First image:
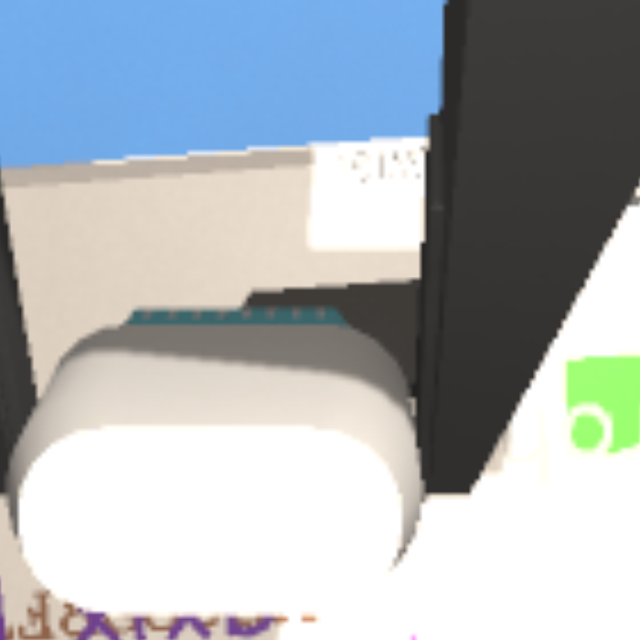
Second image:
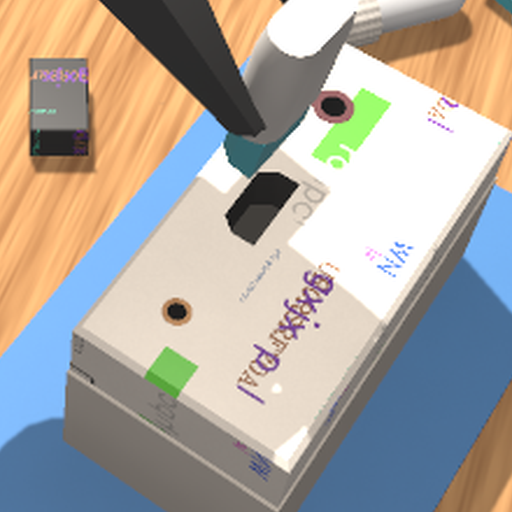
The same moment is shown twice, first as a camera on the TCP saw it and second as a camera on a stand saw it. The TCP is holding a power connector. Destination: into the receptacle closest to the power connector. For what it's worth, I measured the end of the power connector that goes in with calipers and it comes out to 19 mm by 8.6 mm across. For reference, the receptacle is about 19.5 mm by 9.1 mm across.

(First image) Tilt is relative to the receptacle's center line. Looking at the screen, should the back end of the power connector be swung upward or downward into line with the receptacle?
upward
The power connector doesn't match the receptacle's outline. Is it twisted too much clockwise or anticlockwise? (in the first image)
clockwise
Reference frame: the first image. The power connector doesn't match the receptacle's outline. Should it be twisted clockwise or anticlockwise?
anticlockwise
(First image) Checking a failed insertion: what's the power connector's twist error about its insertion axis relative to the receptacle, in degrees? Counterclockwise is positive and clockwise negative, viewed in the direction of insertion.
-4°
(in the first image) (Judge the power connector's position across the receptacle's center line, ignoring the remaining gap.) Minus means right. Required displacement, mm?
-7 mm
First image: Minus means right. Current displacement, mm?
7 mm
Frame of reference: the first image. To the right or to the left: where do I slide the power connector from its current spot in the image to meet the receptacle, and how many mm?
To the right, 7 mm
